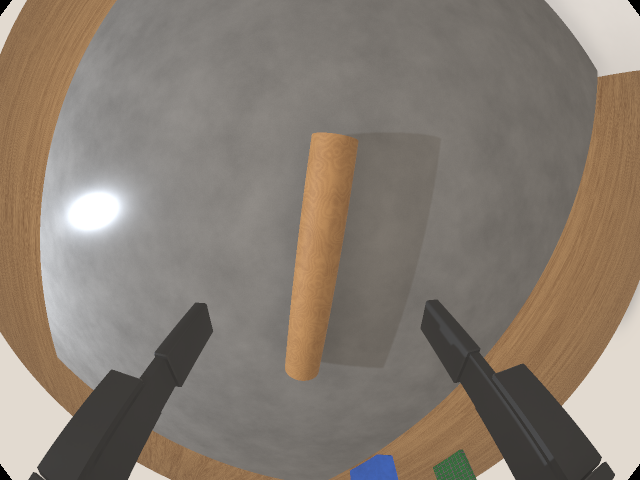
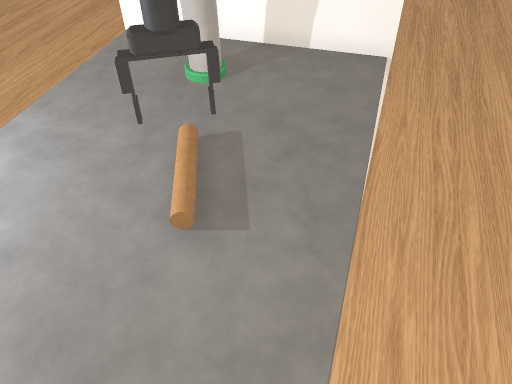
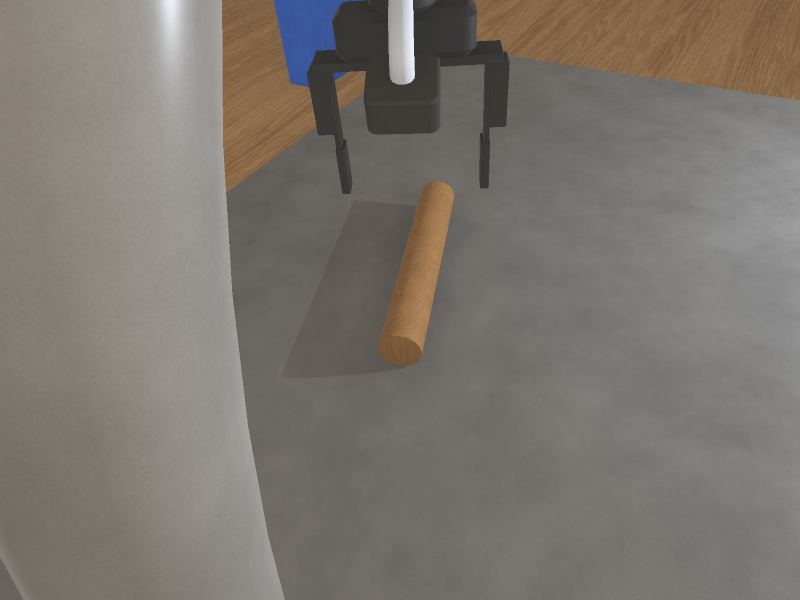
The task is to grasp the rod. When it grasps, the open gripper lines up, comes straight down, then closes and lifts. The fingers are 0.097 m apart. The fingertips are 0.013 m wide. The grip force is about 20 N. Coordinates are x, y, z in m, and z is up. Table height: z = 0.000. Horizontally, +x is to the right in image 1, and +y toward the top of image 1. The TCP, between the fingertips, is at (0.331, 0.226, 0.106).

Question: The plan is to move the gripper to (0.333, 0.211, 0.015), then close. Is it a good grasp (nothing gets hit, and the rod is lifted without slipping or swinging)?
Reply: Yes.

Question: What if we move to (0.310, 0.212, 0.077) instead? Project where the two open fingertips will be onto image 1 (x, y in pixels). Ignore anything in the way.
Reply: (201, 308) and (365, 311)

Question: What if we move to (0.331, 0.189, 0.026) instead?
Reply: (255, 302) and (376, 300)
